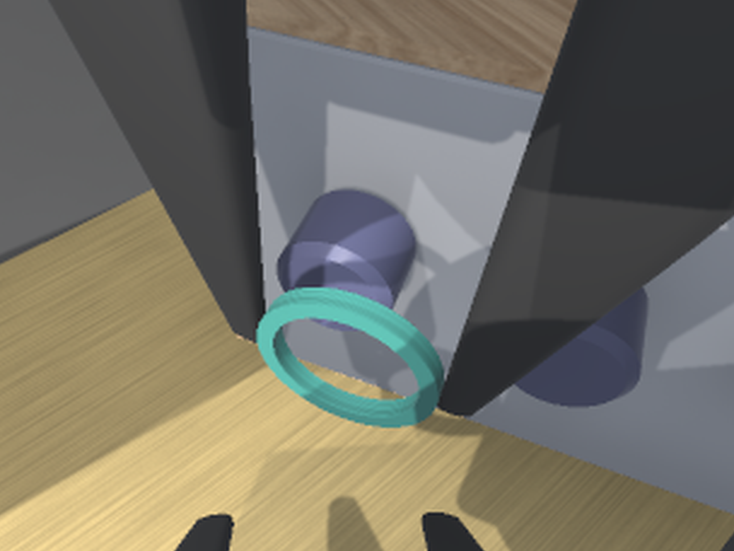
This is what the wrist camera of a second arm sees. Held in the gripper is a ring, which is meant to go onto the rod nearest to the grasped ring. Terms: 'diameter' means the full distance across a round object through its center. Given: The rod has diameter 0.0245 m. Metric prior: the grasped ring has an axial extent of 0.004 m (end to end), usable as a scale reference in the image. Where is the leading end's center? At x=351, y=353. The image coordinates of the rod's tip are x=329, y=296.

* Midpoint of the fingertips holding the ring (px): x=348, y=368
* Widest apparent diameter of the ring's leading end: 191 px
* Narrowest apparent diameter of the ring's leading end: 103 px
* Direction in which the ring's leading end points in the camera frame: [0.39, -0.74, 0.55]
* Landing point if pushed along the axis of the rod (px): x=373, y=306
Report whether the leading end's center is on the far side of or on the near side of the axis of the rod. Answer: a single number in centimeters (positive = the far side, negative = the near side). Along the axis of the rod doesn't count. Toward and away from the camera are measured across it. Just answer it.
-0.32
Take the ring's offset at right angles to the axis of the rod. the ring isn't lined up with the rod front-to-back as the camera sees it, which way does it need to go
back, away from the camera
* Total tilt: 0°
